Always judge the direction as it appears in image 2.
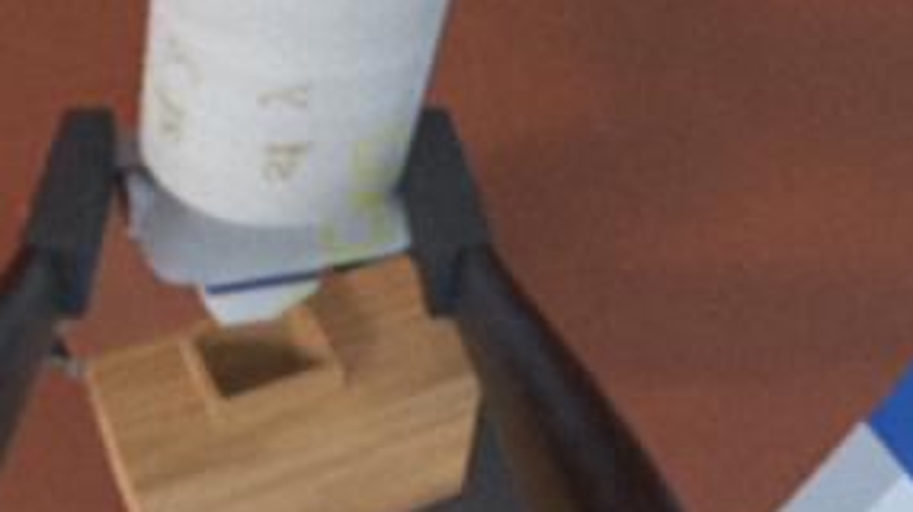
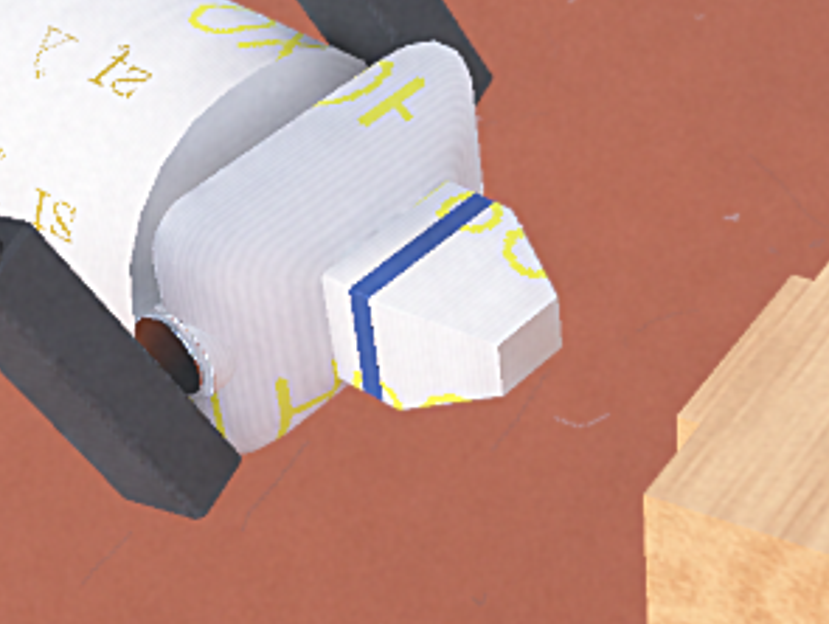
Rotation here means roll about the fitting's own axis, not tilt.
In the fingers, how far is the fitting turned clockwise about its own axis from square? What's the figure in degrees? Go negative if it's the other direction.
19
